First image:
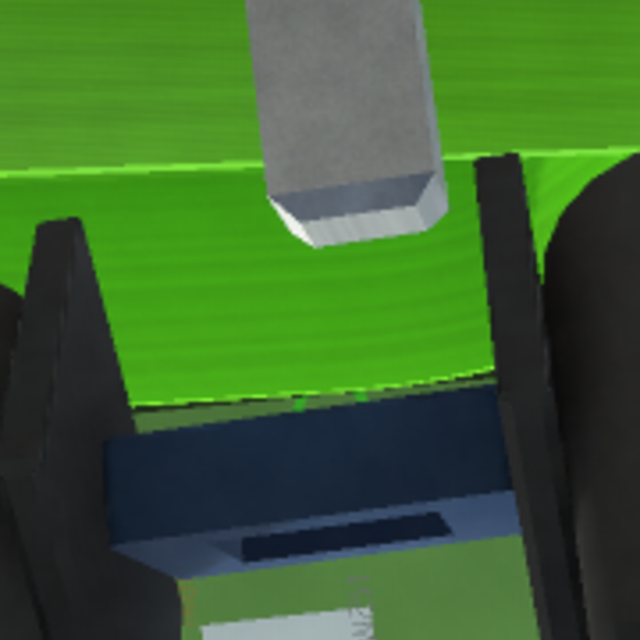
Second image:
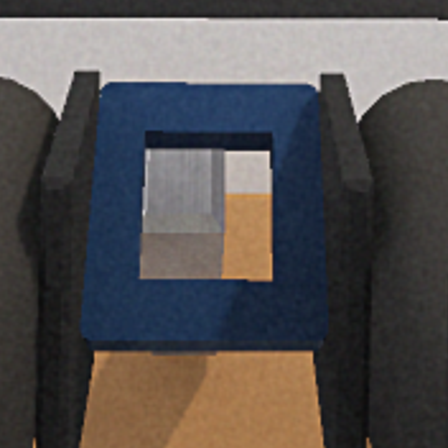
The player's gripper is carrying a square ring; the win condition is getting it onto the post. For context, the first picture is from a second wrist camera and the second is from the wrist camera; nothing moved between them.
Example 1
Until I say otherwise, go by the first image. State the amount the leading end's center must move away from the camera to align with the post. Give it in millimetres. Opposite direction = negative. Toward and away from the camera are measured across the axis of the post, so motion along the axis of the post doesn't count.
6
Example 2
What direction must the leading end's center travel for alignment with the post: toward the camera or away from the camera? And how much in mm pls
6 mm away
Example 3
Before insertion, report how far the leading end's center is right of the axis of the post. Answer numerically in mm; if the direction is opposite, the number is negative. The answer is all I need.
-3
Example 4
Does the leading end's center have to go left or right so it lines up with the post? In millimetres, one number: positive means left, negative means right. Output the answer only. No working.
-3
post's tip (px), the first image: [364, 226]
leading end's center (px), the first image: [324, 437]
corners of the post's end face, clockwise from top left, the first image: [299, 222], [415, 205], [426, 231], [314, 247]
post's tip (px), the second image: [179, 177]
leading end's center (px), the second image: [207, 219]
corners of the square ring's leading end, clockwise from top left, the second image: [104, 101], [313, 103], [323, 353], [83, 352]
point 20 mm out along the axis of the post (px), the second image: [175, 95]
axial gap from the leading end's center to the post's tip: 11 mm
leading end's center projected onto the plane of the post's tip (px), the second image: [206, 254]
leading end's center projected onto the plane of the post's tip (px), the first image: [297, 207]
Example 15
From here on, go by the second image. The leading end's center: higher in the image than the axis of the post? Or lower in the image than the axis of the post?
lower
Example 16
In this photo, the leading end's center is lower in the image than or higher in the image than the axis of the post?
lower
